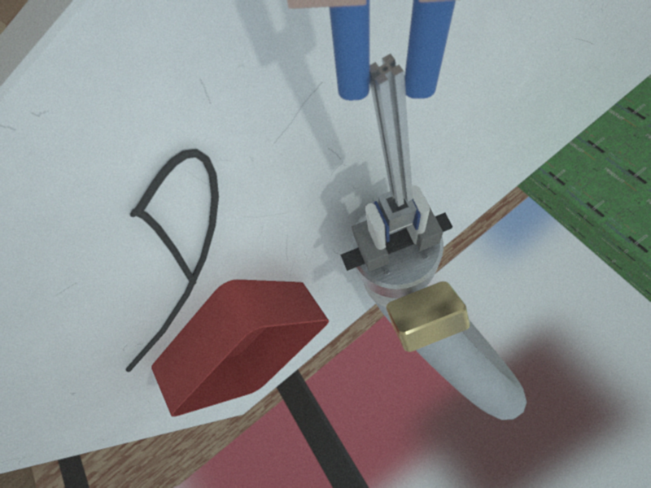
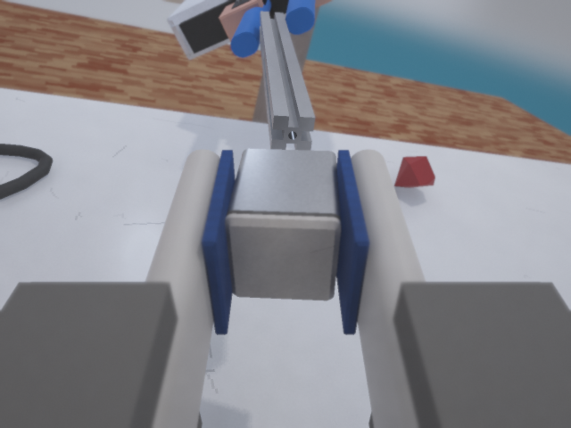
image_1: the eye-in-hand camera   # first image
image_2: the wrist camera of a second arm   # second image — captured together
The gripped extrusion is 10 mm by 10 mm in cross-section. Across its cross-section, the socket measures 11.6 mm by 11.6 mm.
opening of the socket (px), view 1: (397, 202)
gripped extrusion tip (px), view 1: (401, 196)
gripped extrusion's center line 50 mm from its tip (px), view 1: (396, 154)
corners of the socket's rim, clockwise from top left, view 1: (385, 198), (401, 192), (408, 207), (392, 213)
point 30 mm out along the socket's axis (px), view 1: (400, 180)
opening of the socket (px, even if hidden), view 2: (288, 188)
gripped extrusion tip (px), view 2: (292, 135)
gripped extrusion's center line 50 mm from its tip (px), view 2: (279, 68)
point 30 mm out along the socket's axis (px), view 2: (294, 126)
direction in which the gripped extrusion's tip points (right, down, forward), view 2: [0.07, 0.59, -0.80]
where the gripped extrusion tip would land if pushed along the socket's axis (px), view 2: (289, 173)
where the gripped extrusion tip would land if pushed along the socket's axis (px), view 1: (399, 208)
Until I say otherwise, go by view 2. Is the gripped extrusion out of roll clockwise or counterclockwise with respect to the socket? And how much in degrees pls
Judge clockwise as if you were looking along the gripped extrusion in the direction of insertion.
counterclockwise, 5°
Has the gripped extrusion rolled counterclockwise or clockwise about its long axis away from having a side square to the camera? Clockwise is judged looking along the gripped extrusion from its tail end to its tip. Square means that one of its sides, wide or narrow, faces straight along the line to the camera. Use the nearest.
counterclockwise
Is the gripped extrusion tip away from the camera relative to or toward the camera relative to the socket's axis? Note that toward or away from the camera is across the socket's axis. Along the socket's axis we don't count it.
toward
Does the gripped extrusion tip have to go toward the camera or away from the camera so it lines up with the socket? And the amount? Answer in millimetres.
away, 4 mm
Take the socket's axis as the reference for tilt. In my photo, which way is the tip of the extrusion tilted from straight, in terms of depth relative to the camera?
Toward the camera
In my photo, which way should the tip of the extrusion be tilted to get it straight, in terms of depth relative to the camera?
Away from the camera
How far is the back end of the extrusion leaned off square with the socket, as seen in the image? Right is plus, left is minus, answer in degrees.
-7°
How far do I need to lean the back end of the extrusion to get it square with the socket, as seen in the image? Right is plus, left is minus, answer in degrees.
7°
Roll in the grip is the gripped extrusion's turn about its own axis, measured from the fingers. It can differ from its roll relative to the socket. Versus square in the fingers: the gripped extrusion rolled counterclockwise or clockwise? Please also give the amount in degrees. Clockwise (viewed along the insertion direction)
counterclockwise, 28°
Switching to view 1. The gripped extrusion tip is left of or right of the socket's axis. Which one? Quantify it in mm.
right, 2 mm
